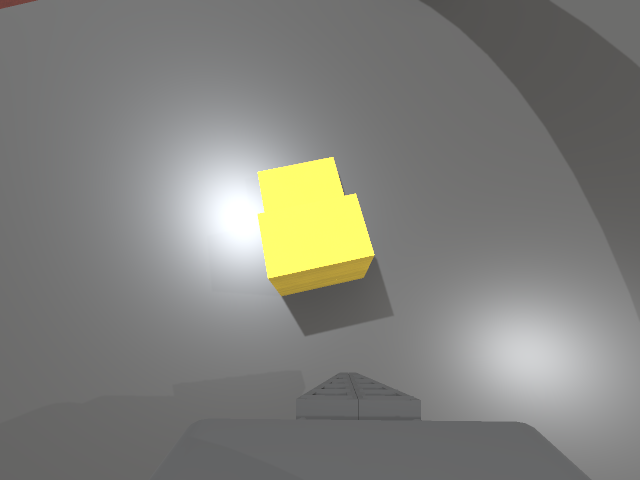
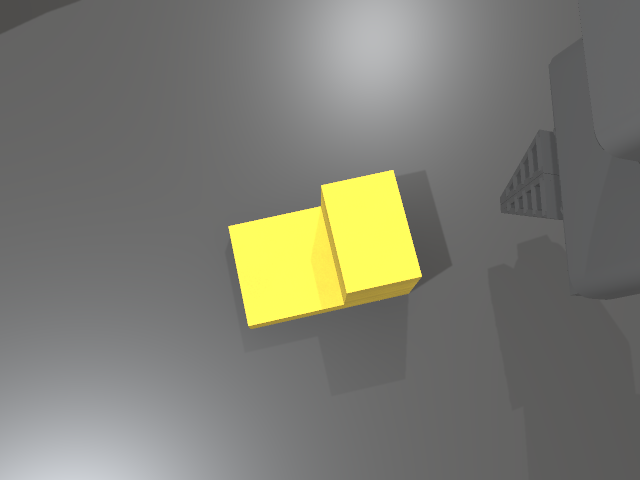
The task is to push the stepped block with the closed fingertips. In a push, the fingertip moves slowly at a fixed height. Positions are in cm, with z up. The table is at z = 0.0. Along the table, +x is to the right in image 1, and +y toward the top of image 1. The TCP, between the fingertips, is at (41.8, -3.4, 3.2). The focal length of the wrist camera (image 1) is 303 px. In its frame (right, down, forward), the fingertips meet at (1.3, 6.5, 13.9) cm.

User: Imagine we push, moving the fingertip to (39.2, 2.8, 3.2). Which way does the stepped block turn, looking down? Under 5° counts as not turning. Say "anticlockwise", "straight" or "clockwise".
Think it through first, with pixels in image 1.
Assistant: The push goes from (348, 382) to (297, 253).
In image 1, it goes mostly up.
The center of mass is at (311, 233). Projected to the push's height, it's at (310, 224).
The push's line passes left of the center of mass.
Pushing up, left of the center of mass, turns it clockwise.
Answer: clockwise

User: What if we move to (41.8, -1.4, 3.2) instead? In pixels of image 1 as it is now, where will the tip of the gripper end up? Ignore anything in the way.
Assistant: (346, 336)

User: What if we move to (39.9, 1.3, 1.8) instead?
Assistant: (310, 286)

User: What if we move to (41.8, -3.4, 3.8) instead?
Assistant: (348, 383)
